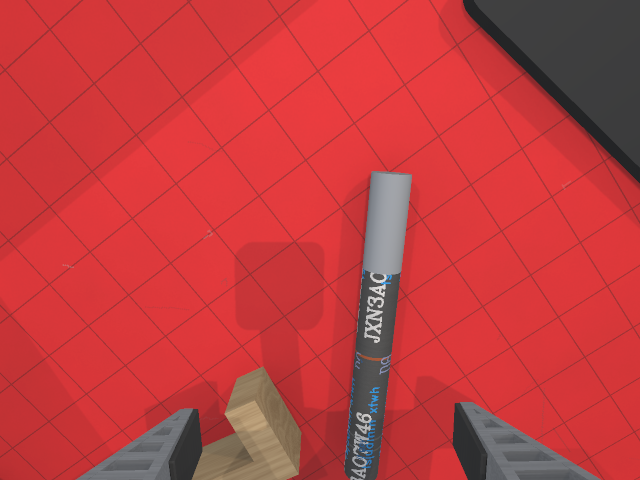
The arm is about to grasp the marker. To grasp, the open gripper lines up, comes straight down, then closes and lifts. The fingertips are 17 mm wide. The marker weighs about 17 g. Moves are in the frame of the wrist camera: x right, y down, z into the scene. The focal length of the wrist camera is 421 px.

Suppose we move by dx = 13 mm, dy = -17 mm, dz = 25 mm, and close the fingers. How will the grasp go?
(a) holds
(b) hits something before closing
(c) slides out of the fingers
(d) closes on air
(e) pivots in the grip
d

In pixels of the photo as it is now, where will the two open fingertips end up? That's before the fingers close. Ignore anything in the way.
(249, 361) and (466, 356)

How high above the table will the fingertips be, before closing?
19 mm
